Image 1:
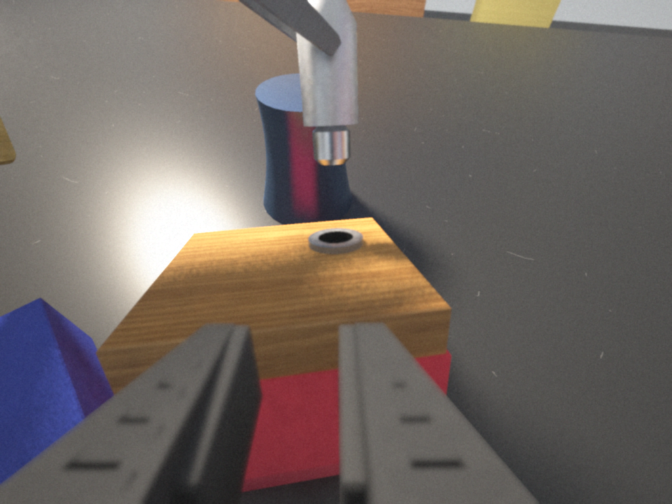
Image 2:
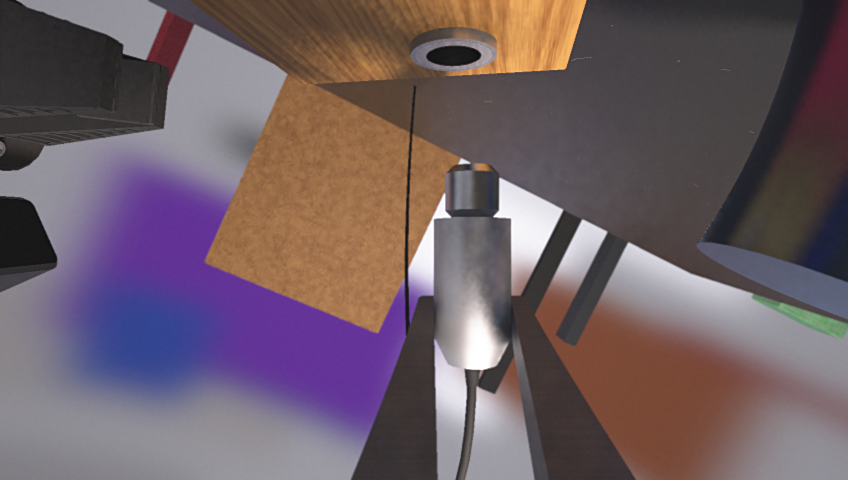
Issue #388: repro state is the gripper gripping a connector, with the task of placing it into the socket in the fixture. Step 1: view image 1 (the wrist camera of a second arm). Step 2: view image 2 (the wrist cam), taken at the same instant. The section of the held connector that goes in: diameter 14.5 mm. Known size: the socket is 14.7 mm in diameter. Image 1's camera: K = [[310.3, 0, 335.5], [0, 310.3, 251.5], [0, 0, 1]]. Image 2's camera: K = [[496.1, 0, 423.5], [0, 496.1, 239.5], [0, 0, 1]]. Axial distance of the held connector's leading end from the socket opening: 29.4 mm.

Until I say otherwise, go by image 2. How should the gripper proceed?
Move the connector 4.9 mm left. Then slide it straight in.
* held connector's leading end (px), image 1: (332, 163)
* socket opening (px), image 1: (335, 237)
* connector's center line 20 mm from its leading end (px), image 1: (330, 107)
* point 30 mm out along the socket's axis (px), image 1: (332, 163)
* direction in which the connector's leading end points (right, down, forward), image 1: [0.04, 0.92, 0.39]
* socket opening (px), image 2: (453, 56)
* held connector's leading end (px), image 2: (472, 166)
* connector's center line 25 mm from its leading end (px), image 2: (472, 260)
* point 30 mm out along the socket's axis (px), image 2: (453, 168)
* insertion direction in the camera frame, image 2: [0.00, -1.00, 0.01]
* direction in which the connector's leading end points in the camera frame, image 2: [0.00, -1.00, 0.01]
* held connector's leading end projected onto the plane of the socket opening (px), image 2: (472, 56)
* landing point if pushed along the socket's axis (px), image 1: (335, 233)
